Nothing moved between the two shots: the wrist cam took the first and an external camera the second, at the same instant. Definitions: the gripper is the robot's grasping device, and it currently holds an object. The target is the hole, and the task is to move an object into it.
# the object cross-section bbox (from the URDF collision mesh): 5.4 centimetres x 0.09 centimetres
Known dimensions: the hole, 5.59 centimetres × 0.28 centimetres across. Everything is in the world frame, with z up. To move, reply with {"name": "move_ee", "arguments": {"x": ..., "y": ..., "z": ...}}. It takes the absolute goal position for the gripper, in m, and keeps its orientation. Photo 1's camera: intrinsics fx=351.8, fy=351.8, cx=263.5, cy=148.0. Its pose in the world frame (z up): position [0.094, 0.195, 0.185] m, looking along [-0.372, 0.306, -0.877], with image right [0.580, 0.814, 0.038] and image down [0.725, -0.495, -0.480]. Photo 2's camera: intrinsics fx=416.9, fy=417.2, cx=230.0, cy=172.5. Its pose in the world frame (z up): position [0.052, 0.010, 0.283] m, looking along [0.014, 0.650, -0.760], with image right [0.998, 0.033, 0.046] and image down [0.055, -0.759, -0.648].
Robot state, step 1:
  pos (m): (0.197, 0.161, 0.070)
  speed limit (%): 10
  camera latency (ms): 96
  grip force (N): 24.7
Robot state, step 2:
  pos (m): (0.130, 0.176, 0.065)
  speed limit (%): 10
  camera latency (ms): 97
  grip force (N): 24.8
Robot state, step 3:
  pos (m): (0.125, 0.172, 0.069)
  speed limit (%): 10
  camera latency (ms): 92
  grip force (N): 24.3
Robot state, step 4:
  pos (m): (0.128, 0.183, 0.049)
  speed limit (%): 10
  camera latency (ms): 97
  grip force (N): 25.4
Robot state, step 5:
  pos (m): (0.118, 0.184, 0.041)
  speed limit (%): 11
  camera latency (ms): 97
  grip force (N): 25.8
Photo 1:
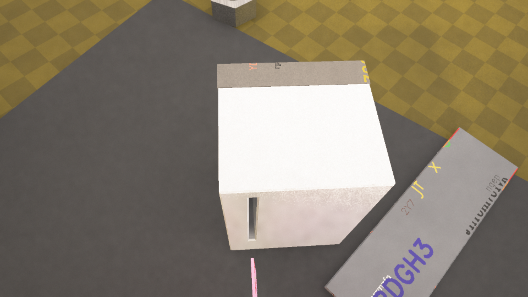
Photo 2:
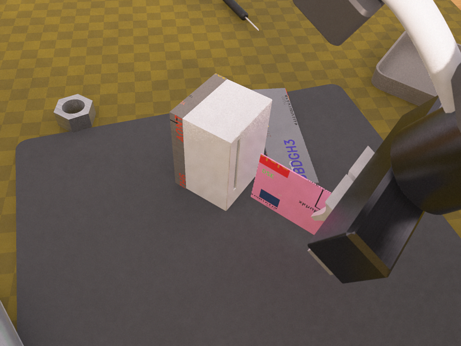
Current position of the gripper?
(0.118, 0.184, 0.041)
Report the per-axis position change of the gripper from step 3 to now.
(-0.007, 0.012, -0.028)
